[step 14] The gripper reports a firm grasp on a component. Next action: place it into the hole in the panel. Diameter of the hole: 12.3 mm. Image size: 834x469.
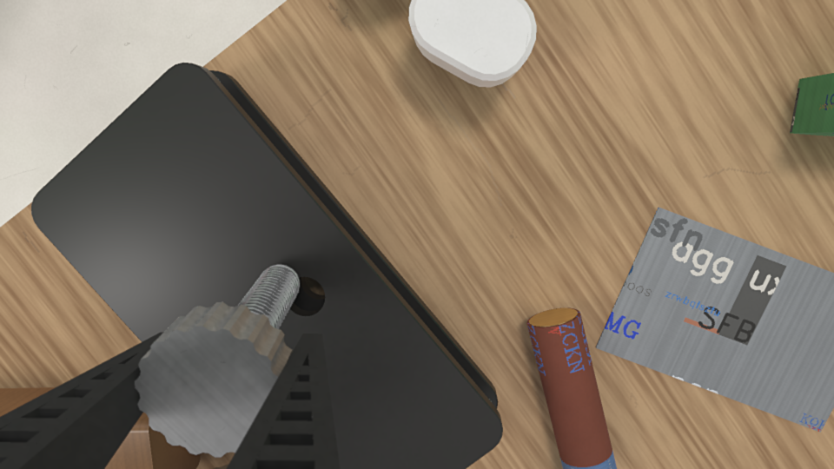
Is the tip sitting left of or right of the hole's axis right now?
left
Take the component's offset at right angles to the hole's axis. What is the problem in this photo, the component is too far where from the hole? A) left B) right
A
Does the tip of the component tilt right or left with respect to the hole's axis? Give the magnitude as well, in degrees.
left, 3°
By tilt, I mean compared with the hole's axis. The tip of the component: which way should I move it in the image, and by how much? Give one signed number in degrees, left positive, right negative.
-3°
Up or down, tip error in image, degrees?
Up 7°
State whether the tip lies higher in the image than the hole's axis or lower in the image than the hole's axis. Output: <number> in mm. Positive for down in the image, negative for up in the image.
-4.9
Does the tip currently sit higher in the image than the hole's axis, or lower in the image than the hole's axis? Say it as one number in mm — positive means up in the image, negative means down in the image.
4.9
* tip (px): [280, 282]
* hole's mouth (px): [304, 296]
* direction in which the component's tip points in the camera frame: [0.00, -0.27, 0.96]
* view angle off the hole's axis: 21°
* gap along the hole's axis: 2.5 mm
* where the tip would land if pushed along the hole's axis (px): [283, 280]
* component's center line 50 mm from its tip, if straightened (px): [212, 339]
